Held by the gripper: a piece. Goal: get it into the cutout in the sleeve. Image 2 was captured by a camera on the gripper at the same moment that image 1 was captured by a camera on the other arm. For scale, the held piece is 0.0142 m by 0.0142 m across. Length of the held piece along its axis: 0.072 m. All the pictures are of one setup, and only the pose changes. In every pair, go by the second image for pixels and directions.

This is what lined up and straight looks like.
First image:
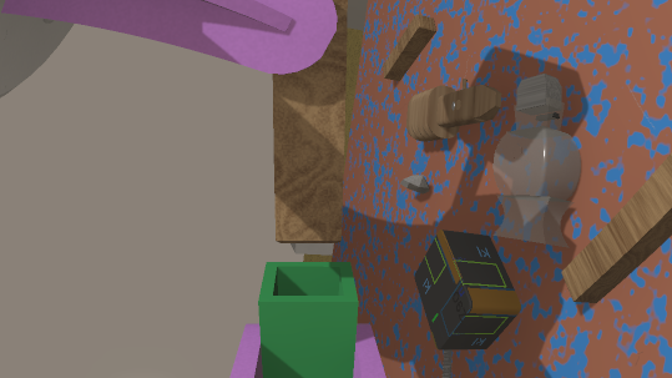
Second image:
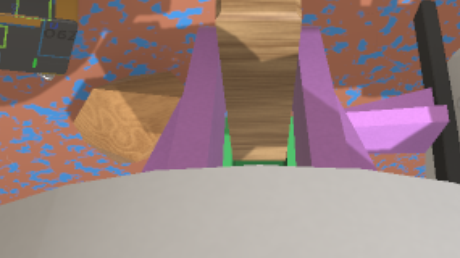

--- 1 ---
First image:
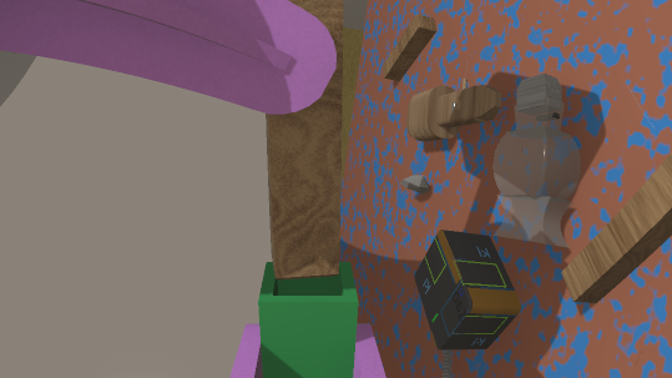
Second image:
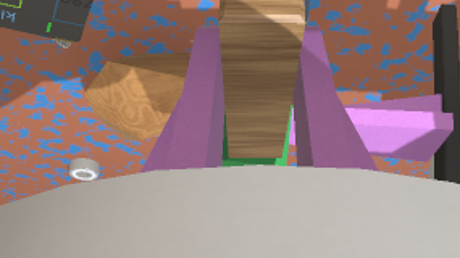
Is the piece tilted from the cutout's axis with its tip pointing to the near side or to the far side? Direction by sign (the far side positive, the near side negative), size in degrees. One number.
0.9
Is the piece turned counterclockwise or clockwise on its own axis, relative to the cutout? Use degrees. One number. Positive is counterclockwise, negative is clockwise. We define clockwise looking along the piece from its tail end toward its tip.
7.5
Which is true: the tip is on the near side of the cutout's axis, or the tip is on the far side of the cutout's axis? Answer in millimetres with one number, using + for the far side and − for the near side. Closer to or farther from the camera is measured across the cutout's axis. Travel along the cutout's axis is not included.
-1.4
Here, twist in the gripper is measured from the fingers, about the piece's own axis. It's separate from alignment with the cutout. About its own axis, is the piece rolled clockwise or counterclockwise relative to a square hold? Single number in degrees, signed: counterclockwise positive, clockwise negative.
0.0
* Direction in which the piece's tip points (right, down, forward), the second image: [-0.02, 0.51, 0.86]
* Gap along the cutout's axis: 4.4 mm

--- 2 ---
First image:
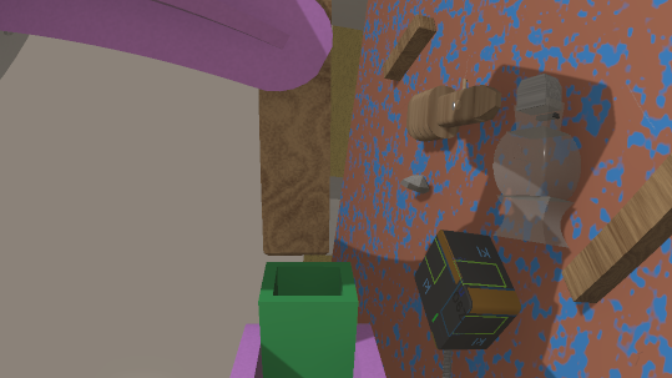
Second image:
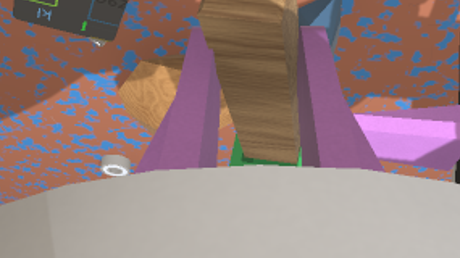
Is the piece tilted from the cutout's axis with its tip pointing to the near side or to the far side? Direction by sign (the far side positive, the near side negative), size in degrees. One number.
-0.3
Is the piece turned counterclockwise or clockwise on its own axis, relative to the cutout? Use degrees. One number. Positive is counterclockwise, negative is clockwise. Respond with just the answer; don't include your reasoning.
0.4
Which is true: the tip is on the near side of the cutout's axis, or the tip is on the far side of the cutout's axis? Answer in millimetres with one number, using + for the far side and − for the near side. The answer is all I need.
-2.9
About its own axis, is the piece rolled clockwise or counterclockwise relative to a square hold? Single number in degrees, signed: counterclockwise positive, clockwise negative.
-10.4
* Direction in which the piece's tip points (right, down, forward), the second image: [0.09, 0.53, 0.84]
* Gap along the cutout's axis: 9.1 mm

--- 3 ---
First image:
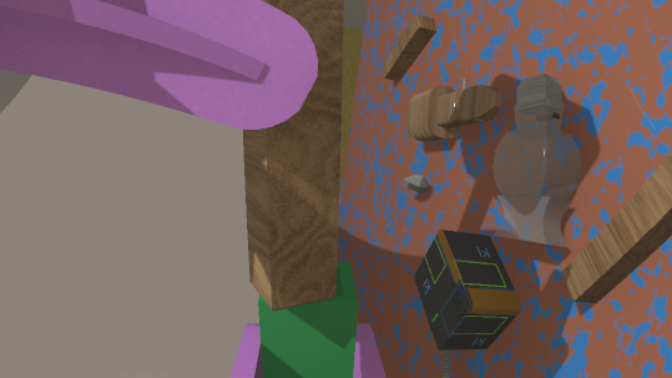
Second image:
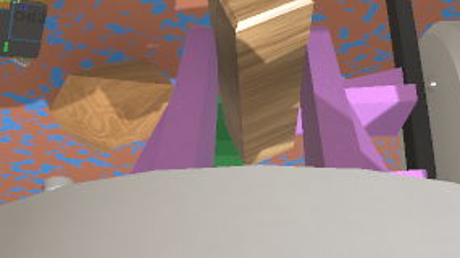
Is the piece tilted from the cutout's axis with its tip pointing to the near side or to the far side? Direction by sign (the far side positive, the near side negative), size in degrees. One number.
0.0
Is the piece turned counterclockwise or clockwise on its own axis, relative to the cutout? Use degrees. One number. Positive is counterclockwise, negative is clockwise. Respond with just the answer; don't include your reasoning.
24.0
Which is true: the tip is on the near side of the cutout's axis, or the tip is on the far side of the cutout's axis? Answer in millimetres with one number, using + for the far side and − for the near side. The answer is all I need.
-4.9
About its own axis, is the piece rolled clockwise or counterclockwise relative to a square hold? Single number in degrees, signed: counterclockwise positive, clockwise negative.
24.0
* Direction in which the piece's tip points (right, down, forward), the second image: [0.00, 0.53, 0.85]
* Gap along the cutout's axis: 2.9 mm
